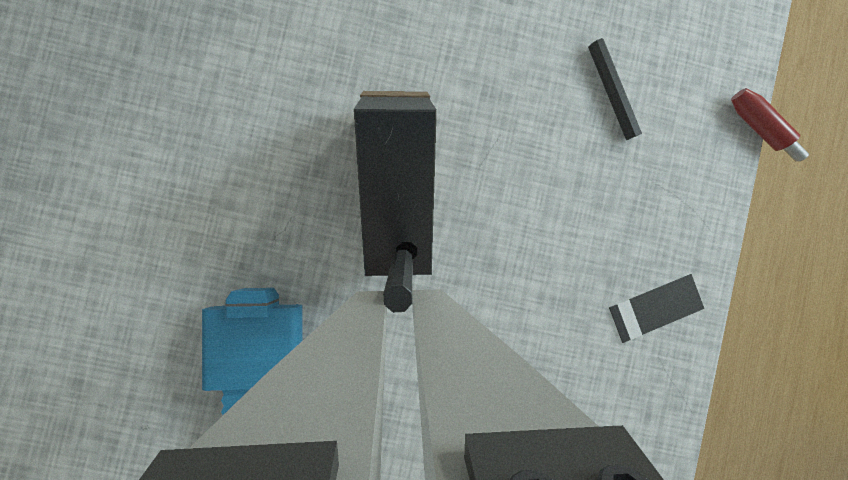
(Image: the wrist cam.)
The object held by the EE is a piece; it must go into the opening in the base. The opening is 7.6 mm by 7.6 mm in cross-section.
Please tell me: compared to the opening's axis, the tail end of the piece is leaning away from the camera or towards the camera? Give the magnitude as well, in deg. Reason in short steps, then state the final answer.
If it were straight, the piece would be seen about 30° from end-on
It's seen about 11° from end-on
Its tail end leans 30 - 11 = 19° towards the camera, so its tip points away from the camera
So: towards, 19°

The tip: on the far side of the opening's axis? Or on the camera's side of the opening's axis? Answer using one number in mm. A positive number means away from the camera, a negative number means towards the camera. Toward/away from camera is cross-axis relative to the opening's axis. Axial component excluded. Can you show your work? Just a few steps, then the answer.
Tip at (402, 259), opening at (406, 251)
Gap along the axis ≈ 1.2 mm
Pushed straight in, it lands at (402, 257)
Its miss has a component of 5.7 px away from the camera
Scale that way ≈ 2.47 px/mm
Offset = 5.7 / 2.47 = 2.3 mm
So: 2.3

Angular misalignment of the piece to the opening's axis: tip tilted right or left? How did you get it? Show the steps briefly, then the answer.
Tip at (402, 259)
30 mm back along its center line: (400, 280)
If it were straight, that would be at (404, 311)
The difference has a component of 3.0 px left
At about 3.6 px/mm, that's 3.0 / 3.6 = 0.8 mm
Its tail end leans asin(0.8 / 30) = 2° that way, so its tip points right
So: right
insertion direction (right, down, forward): [-0.07, -0.46, 0.88]
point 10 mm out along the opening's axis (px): (407, 266)
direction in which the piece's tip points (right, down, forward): [-0.04, -0.16, 0.99]
